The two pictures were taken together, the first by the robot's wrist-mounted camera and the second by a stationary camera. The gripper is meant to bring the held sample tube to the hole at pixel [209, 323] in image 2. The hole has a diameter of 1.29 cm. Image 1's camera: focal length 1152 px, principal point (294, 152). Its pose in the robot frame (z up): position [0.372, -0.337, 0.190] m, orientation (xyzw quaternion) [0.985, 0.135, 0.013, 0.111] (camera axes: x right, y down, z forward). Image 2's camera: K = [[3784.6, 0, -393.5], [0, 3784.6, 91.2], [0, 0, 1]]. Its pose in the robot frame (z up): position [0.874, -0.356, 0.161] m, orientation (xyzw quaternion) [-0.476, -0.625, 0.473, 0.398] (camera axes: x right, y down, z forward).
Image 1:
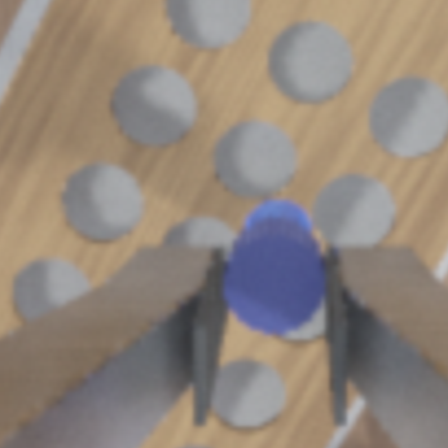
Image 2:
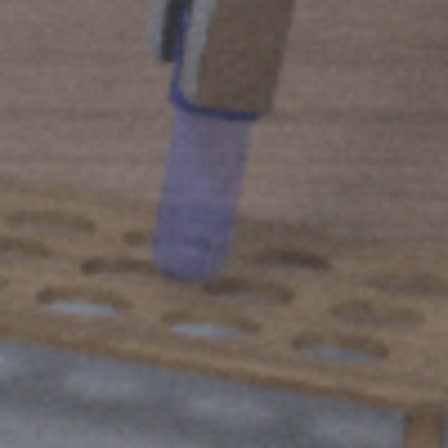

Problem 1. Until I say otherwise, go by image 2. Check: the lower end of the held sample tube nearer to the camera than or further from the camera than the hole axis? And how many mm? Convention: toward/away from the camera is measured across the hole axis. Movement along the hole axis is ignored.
11 mm further
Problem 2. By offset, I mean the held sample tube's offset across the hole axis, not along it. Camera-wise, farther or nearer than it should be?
Farther
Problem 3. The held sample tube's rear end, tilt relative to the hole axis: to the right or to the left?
right
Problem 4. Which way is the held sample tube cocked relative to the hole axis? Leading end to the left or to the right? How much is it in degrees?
5 deg left
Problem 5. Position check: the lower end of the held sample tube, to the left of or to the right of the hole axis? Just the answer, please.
left
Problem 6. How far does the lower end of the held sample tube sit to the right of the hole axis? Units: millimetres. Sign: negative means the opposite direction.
-4
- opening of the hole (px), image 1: (353, 214)
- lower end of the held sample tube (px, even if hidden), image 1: (278, 226)
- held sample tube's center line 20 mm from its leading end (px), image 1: (276, 255)
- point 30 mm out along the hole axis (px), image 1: (364, 277)
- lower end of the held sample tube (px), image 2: (184, 283)
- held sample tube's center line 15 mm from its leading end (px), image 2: (203, 175)
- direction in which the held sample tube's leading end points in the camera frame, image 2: [-0.14, 0.96, 0.23]
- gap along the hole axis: 2 mm
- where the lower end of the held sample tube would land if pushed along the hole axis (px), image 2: (182, 297)
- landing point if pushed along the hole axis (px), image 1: (278, 222)
